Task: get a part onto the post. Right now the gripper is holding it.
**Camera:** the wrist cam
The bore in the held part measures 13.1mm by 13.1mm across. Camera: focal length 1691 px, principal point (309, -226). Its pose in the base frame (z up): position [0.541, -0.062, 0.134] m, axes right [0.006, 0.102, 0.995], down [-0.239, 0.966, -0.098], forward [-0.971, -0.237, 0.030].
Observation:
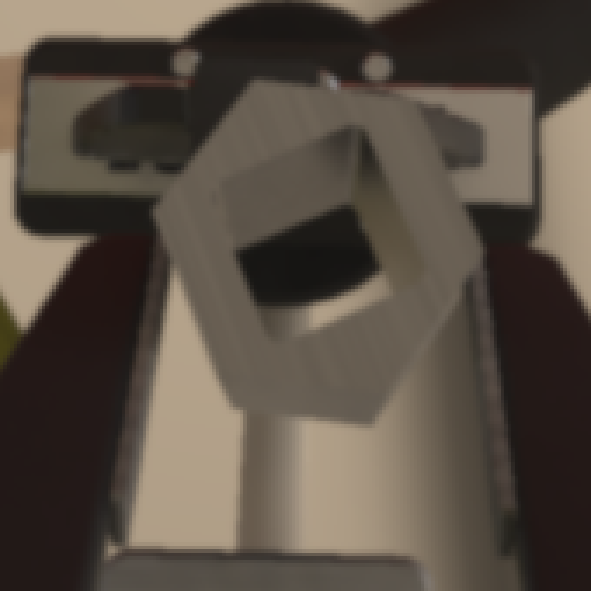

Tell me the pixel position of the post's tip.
(255, 124)
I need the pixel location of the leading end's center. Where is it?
(316, 292)
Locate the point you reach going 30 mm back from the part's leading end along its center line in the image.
(317, 235)
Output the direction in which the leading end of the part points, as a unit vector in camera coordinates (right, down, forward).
[0.00, 0.43, 0.90]
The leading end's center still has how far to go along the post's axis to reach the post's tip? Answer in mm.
Unclear from nearly end-on: probably 0 to 12 mm. A side view would help.
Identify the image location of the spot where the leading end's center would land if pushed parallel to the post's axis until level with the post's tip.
(316, 289)
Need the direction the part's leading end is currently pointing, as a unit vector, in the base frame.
[-0.98, 0.20, -0.01]
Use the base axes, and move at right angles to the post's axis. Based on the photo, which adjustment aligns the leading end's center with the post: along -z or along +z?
-z
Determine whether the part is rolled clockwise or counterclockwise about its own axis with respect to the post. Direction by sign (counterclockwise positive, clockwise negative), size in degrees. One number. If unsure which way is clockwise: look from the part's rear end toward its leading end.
25
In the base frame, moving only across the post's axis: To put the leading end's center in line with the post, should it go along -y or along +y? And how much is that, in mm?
-y, 16.2 mm
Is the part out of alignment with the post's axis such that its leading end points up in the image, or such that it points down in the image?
down
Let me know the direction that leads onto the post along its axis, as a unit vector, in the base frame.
[-1.00, 0.00, 0.01]
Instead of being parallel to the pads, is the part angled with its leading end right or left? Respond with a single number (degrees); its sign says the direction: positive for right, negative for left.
0
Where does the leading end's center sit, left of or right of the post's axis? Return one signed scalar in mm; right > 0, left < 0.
6.0
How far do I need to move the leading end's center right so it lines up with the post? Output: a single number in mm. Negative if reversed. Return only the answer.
-6.0
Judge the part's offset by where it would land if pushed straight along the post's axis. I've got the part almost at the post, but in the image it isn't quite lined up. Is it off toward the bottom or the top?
bottom
